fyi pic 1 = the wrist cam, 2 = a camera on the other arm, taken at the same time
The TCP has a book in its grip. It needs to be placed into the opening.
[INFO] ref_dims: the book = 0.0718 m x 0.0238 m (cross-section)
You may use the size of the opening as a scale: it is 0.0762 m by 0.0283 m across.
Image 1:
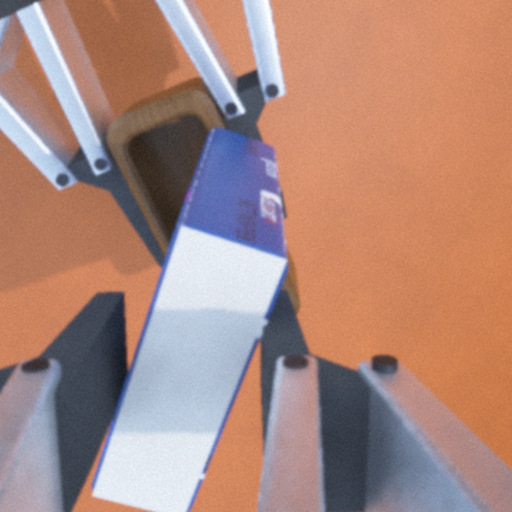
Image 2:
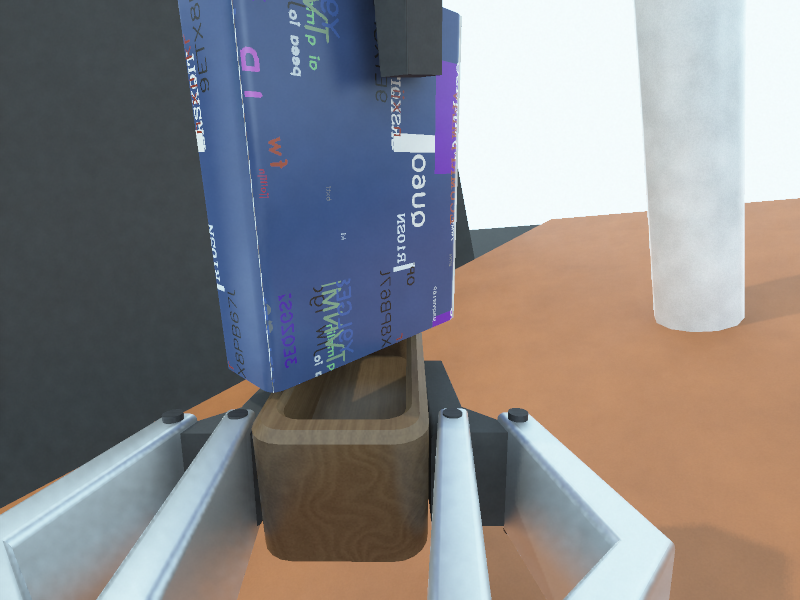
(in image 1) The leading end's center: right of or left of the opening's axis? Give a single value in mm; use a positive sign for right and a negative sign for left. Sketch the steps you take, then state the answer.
Leading end at (212, 230), opening at (206, 224)
Gap along the axis ≈ 1.8 mm
Pushed straight in, it lands at (213, 228)
Its miss has a component of 7.7 px right
Scale that way ≈ 2.82 px/mm
Offset = 7.7 / 2.82 = 2.7 mm
So: 2.7
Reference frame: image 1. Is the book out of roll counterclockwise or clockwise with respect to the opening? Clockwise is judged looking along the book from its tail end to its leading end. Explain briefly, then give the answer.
Across its leading end, its midline runs from (180, 219) to (244, 240)
Matched to the opening, that would run from (182, 242) to (243, 218)
So it's rolled about 42° clockwise
So: clockwise
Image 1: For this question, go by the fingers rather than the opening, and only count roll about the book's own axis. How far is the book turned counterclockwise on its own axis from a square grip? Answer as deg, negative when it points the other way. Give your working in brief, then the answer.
Across its leading end, its midline runs from (180, 219) to (244, 240)
Square in the fingers, that would run from (178, 230) to (246, 230)
So it's rolled about 19° clockwise
So: -19
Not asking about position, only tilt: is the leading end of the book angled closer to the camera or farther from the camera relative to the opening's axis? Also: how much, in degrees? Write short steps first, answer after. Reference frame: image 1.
If it were straight, the book would be seen about 22° from end-on
It's seen about 22° from end-on
Its tail end leans 22 - 22 = 0°
So: 0 deg
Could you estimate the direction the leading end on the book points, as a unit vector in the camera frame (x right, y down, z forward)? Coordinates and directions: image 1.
[-0.03, -0.35, 0.94]
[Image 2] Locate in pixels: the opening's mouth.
(359, 347)
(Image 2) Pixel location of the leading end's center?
(354, 338)
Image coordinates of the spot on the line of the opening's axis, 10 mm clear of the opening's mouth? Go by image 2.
(358, 315)
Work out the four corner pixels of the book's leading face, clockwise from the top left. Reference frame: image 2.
(223, 365), (404, 303), (455, 317), (271, 395)
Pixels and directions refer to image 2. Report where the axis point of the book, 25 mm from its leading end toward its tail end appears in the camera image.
(351, 258)
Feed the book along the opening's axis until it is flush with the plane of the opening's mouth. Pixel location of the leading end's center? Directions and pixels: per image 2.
(354, 344)
